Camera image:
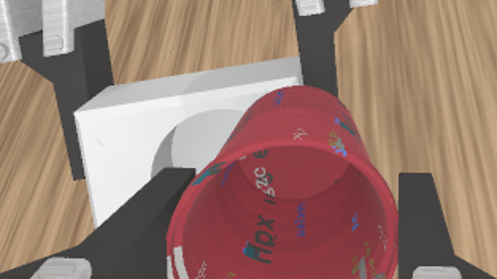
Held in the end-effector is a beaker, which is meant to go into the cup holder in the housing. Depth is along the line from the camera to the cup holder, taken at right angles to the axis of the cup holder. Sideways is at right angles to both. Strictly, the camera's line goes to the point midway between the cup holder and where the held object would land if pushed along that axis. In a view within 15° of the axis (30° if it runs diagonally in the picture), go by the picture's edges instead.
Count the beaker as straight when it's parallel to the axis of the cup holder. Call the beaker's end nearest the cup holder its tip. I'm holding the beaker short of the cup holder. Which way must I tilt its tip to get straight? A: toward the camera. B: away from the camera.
B

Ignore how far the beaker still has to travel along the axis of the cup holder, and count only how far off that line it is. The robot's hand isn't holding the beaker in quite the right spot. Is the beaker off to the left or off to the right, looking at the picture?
It's off to the right.

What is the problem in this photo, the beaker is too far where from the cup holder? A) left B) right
B

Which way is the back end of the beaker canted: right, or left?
It's canted right.

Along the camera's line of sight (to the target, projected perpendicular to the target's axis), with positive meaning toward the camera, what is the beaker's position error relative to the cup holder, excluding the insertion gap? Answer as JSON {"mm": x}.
{"mm": 16}

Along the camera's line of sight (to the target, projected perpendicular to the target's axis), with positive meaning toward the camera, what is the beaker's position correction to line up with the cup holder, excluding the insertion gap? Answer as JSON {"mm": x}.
{"mm": -16}

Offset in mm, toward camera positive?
16 mm
